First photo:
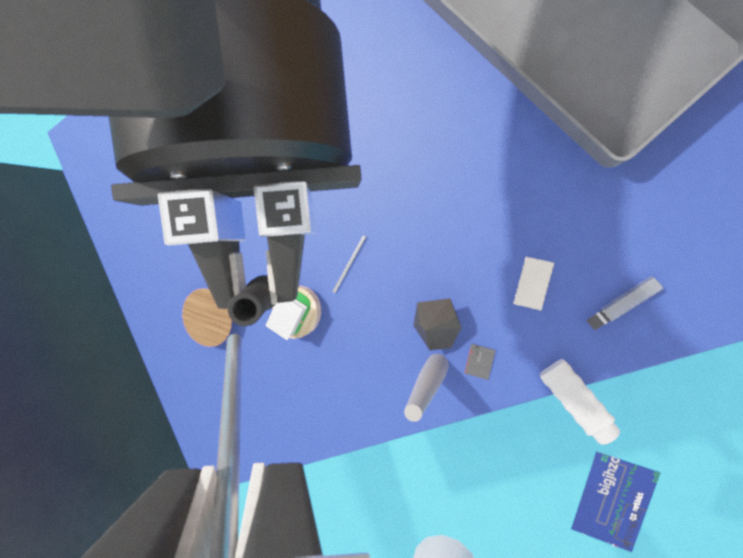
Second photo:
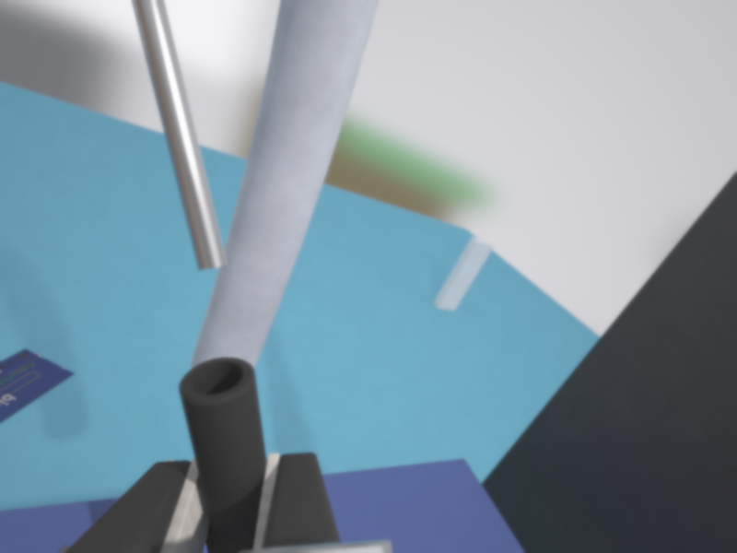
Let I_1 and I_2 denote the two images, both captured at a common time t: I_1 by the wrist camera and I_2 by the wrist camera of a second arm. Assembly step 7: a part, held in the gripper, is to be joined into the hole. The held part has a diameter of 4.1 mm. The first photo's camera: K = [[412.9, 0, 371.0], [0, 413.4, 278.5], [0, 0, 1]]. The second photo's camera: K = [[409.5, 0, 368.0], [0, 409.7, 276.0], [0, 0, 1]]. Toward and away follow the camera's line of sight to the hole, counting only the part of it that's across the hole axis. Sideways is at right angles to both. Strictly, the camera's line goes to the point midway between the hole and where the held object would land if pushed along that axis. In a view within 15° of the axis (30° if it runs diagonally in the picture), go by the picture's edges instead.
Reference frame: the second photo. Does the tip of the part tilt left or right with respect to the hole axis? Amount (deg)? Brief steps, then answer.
Tip at (212, 267)
30 mm back along its center line: (160, 53)
If it were straight, that would be at (174, 35)
The difference has a component of 16.9 px left
At about 8.61 px/mm, that's 16.9 / 8.61 = 2.0 mm
Its back end leans asin(2.0 / 30) = 4° that way, so its tip points right
Answer: 4° right
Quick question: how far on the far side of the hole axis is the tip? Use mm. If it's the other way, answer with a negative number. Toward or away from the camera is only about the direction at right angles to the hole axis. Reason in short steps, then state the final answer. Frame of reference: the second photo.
The second photo: tip at (212, 267), hole at (217, 377)
The first photo: tip at (234, 340), hole at (244, 309)
Let g be the gap along the axis, d the offset away from the second photo's camera, and s the offset to the right in the second photo
s ≈ 2.0 mm
In the second photo it looks 16.0 mm out along the axis: 0.8 g + 0.6 d - 0.01 s = 16.0
In the first photo it looks 4.5 mm across the axis (down is positive): 0.95 d - 0.32 s = 4.5
Solving: g = 16.0 mm, d = 5.4 mm
Answer: +5.4
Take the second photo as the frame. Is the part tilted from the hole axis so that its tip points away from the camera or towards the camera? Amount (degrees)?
18° towards
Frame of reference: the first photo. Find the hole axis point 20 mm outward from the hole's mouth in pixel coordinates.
(229, 323)
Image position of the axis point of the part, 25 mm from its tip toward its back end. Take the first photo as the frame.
(232, 393)
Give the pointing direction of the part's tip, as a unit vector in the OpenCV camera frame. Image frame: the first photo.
[-0.27, -0.37, 0.89]
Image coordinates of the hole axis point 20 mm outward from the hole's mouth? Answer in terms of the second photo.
(195, 257)
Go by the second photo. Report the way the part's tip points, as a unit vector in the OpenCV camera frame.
[0.17, 0.97, 0.17]
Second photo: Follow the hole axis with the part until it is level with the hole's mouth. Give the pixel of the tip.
(227, 354)
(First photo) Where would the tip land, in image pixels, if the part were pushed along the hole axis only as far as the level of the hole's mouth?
(246, 327)
